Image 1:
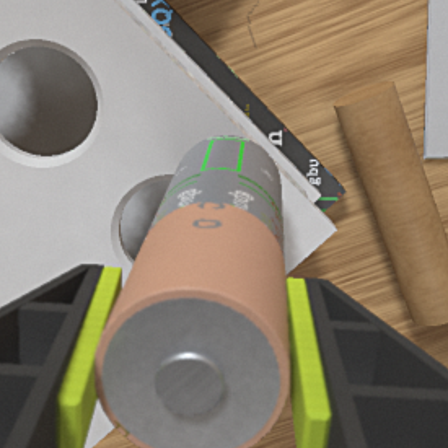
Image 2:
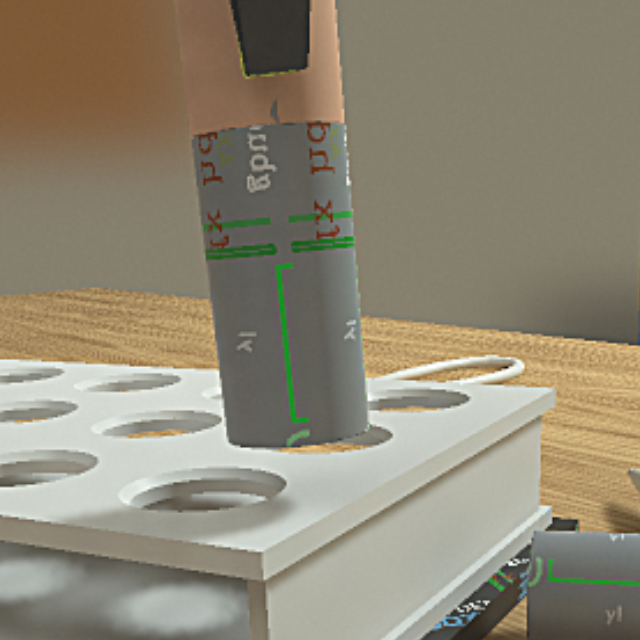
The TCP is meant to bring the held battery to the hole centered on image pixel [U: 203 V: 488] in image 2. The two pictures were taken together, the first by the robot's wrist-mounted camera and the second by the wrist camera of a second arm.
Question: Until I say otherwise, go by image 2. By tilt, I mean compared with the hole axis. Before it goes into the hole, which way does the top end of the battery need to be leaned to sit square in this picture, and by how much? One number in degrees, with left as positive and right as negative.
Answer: -3°
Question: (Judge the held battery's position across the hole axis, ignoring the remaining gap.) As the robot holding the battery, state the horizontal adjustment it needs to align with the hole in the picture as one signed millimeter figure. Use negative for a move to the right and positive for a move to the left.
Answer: +15.0 mm
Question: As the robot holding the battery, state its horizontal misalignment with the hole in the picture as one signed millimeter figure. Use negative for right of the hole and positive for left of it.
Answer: -15.0 mm
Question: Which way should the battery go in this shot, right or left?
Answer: It should go left.
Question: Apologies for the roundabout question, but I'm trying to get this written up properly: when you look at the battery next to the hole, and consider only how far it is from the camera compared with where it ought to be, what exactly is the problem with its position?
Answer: It's too close to the camera
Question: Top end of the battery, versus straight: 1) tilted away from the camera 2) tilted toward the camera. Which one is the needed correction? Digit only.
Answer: 2
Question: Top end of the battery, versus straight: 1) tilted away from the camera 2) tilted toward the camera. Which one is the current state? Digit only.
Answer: 1
